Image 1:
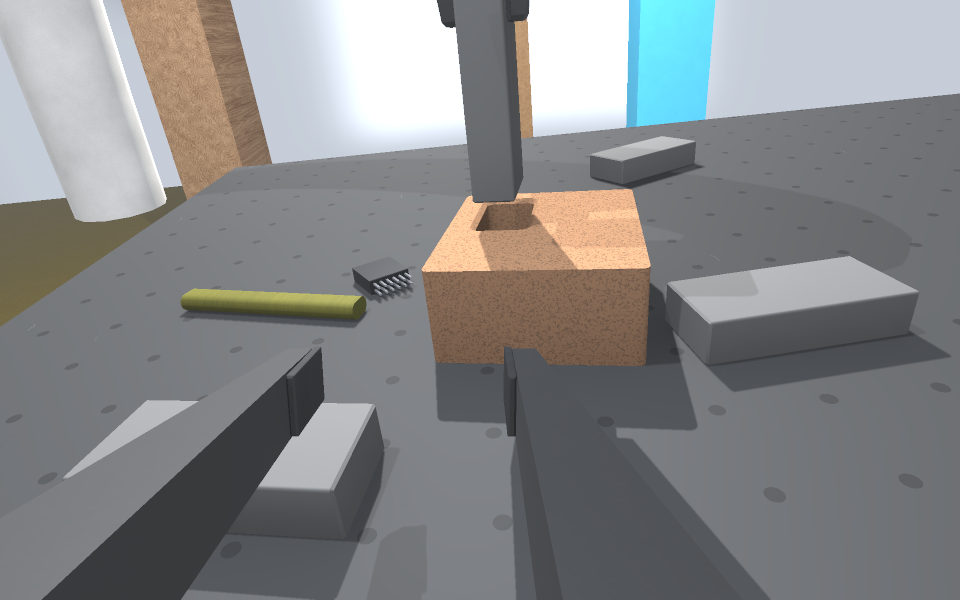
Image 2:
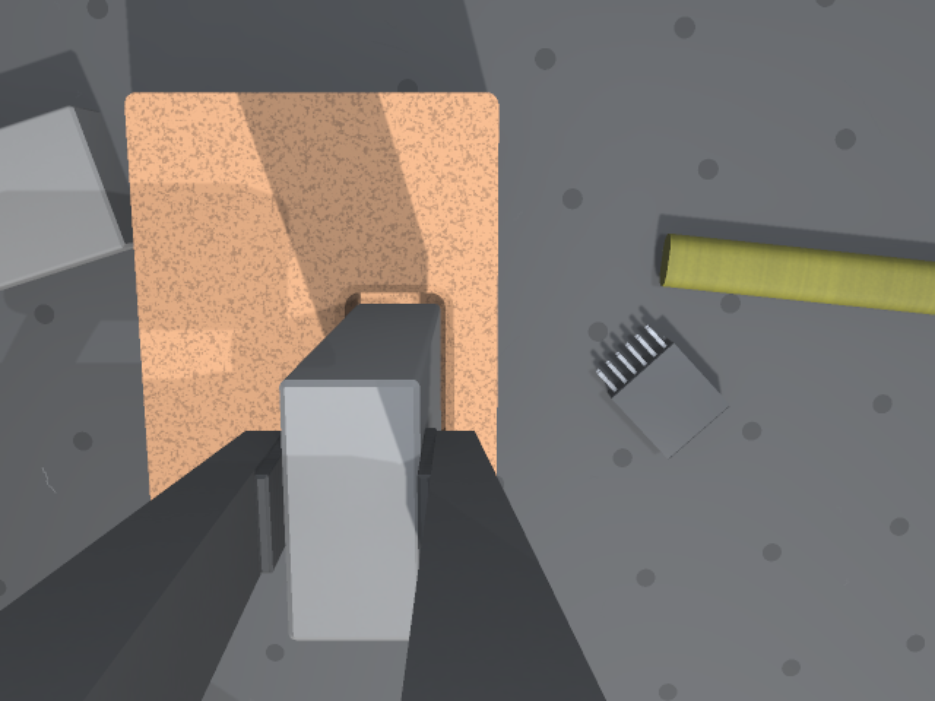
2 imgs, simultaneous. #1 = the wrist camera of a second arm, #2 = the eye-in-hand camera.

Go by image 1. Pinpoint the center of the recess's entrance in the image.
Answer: [505, 213]
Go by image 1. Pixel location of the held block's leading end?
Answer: [499, 190]
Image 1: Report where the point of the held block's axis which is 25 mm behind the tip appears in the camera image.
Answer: [495, 133]
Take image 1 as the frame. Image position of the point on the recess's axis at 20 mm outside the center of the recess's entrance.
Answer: [502, 169]
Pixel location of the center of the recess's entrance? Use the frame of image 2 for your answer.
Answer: [395, 382]
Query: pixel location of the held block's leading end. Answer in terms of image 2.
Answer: [399, 385]
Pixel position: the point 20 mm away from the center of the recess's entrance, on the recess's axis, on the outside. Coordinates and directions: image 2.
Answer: [387, 402]
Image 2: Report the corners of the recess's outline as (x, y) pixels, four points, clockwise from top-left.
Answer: [343, 293], [445, 293], [445, 467], [347, 467]
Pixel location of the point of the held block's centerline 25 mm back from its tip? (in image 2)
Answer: [389, 413]
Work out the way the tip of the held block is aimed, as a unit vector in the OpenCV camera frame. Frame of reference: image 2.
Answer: [0.00, -0.18, 0.98]
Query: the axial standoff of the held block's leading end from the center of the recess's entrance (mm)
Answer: 11.2
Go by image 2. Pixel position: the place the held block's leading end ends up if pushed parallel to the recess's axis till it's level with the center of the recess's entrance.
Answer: [402, 375]
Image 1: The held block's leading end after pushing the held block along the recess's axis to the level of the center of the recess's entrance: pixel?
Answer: [501, 214]
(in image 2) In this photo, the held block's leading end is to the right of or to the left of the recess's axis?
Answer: right
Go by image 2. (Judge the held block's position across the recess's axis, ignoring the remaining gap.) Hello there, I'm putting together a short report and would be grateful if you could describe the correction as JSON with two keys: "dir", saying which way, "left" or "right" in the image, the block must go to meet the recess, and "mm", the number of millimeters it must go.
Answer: {"dir": "left", "mm": 1.7}
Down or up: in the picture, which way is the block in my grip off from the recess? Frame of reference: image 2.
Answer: up
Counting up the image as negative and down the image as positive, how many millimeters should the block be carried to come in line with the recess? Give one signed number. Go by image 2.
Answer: +1.6 mm
